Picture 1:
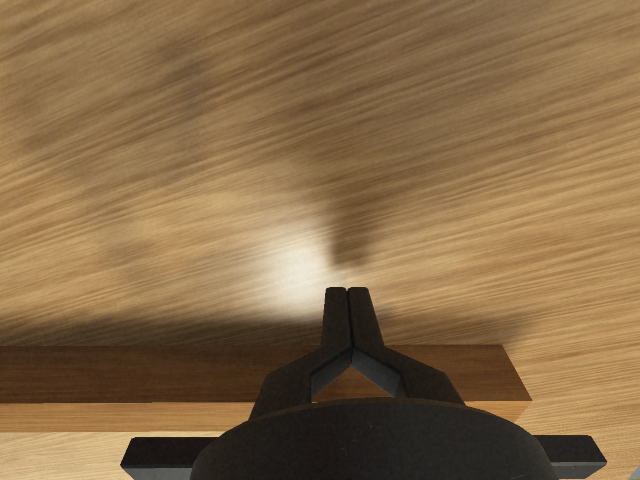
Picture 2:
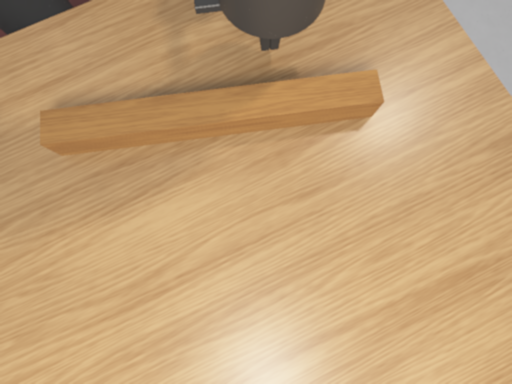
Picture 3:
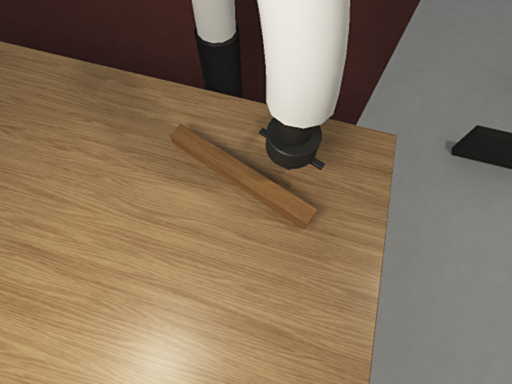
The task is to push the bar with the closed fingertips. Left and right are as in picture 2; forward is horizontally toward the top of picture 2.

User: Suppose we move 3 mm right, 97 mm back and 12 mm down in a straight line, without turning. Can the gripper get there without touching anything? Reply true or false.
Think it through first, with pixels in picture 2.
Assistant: Path of the gripper's tip: [269, 43] to [272, 159]
Height above the table: 11 mm to 0 mm
After 39 mm, a finger hits the bar at [285, 80].
Answer: false
